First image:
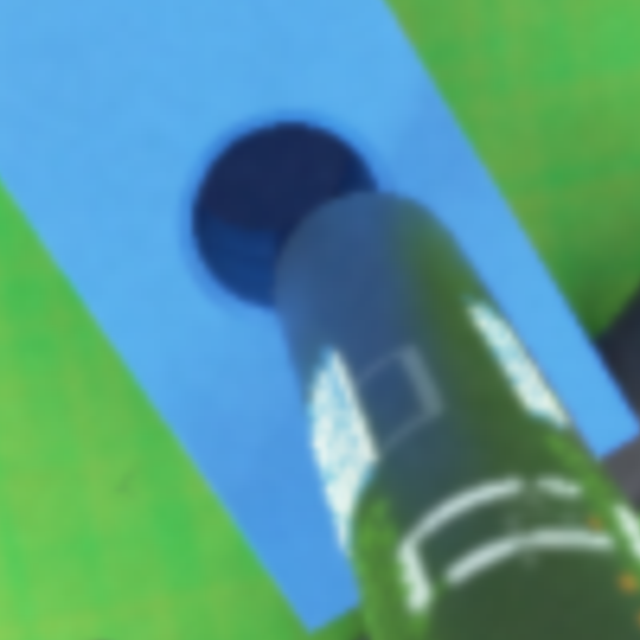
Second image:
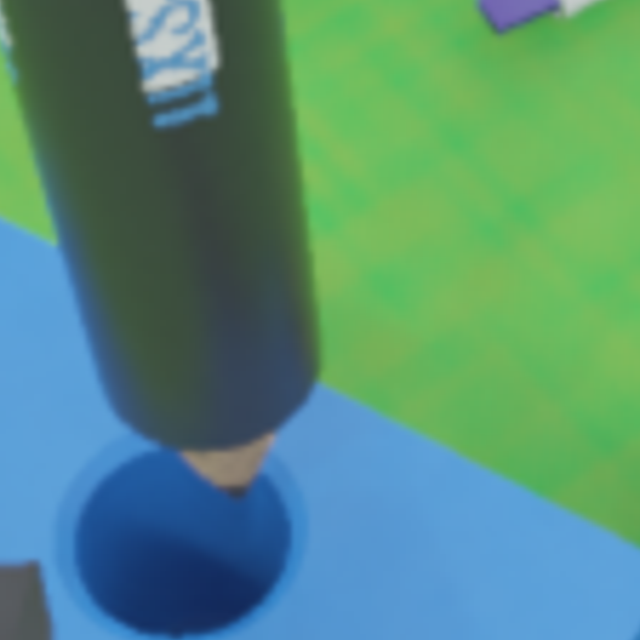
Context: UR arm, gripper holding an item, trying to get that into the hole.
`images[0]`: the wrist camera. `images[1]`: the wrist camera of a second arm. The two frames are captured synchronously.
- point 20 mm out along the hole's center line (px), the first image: x=309, y=284
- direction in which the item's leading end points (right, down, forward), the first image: [0.01, -0.38, 0.92]
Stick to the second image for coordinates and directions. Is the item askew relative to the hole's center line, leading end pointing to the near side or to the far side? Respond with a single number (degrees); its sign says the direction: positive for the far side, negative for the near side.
-1
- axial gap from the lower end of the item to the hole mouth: 3.2 mm
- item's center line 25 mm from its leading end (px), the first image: x=382, y=314
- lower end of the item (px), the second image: x=237, y=490
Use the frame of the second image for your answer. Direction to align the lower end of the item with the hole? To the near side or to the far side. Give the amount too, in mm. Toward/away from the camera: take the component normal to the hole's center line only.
0.4 mm to the near side
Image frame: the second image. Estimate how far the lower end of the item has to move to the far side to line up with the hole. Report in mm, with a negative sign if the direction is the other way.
-0.4
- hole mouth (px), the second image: x=180, y=531
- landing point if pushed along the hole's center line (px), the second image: x=241, y=512
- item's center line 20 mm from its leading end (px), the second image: x=204, y=328
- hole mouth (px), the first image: x=288, y=221
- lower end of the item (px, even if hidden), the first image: x=347, y=237
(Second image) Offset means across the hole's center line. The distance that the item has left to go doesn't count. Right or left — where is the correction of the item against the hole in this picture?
Left
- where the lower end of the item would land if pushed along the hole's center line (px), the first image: x=343, y=227
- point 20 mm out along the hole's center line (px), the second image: x=143, y=382
